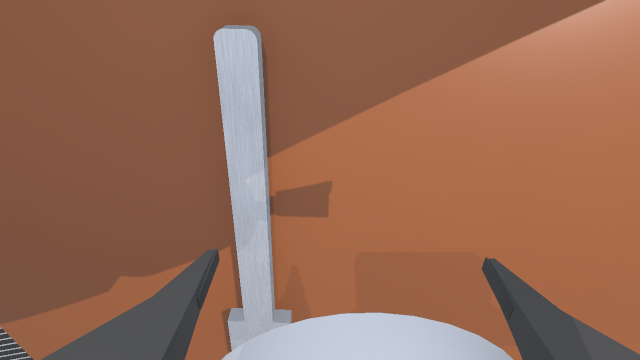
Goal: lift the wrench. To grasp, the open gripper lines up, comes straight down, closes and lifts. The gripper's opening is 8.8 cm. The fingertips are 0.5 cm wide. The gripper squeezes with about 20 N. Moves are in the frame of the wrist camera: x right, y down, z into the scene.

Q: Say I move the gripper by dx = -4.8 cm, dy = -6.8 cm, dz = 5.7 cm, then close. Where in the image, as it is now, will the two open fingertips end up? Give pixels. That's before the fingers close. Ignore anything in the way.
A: (151, 91) and (332, 96)

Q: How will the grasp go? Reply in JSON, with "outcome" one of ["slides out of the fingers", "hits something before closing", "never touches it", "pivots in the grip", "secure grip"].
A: {"outcome": "pivots in the grip"}

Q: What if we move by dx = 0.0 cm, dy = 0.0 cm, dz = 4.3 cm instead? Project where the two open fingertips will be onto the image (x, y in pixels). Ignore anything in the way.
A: (243, 235) and (440, 241)

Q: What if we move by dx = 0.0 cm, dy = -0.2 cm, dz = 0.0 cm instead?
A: (218, 249) and (483, 258)

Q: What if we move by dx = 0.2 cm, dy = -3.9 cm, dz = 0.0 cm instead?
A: (224, 139) and (488, 147)

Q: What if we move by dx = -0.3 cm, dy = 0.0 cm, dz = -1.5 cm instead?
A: (197, 264) and (496, 274)
